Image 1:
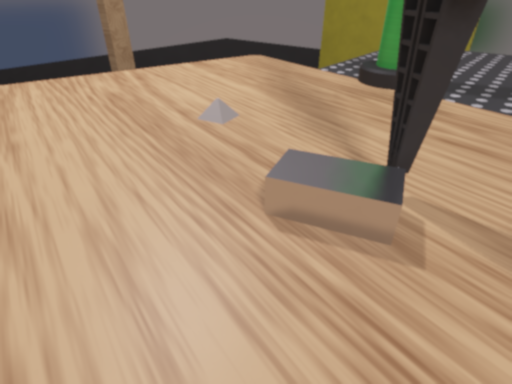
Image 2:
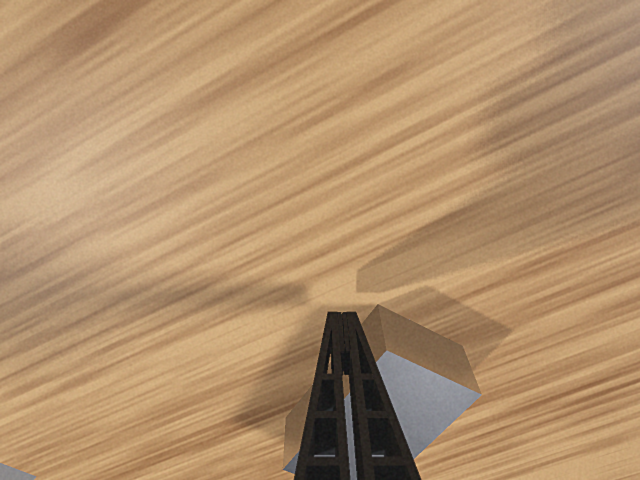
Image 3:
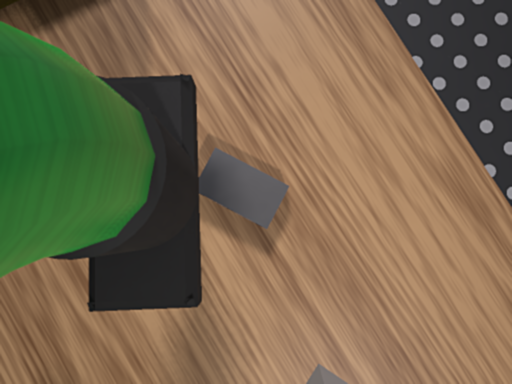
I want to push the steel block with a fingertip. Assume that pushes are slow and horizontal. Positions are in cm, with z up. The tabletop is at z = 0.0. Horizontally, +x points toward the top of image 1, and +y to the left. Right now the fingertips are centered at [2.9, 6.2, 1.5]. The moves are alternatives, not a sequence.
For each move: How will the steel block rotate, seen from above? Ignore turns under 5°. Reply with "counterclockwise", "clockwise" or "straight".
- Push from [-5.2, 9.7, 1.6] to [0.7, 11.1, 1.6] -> clockwise
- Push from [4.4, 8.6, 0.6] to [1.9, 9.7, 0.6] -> straight
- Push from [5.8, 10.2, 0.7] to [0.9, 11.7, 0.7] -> counterclockwise
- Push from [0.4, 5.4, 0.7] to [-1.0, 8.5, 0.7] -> clockwise
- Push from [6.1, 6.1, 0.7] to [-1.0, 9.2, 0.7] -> clockwise
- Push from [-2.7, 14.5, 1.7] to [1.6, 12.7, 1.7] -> clockwise
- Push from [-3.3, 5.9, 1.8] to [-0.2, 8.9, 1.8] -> straight
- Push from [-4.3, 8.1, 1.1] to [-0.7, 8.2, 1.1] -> counterclockwise
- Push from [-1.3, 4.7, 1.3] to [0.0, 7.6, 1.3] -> straight
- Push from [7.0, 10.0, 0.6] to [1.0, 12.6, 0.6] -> counterclockwise
